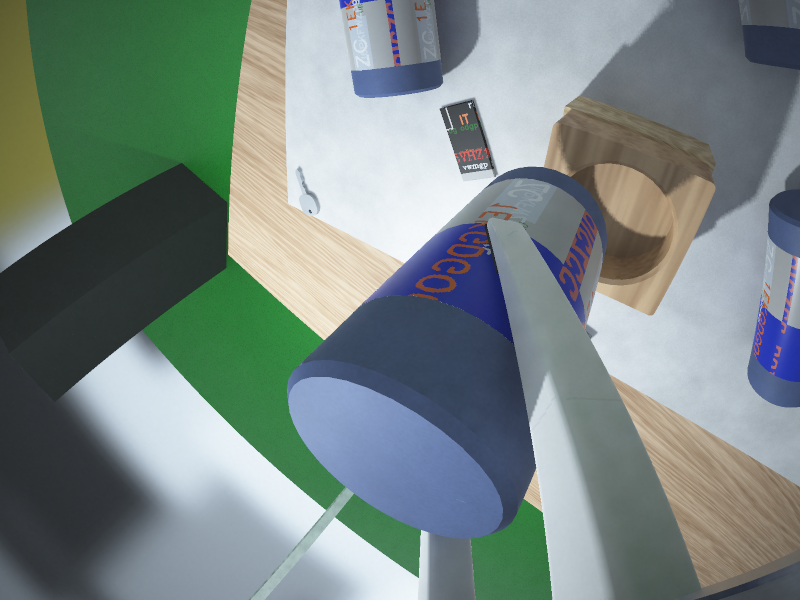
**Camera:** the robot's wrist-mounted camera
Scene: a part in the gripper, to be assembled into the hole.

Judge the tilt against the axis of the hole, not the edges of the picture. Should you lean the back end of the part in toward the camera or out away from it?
away
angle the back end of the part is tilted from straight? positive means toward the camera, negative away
+3°
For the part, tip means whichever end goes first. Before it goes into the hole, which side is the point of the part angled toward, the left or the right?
It's angled toward the left.
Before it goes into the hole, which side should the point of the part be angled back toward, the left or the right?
It should be angled back toward the right.
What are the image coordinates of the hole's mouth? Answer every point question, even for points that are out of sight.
[611, 226]
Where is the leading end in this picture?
[539, 231]
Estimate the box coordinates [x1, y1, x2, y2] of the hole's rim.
[552, 164, 673, 281]
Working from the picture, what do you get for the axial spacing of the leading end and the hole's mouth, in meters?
0.033 m
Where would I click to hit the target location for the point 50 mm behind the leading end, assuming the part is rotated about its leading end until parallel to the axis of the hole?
[488, 305]
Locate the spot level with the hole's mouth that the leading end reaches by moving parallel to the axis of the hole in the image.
[560, 200]
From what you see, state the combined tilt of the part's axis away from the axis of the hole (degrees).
4°
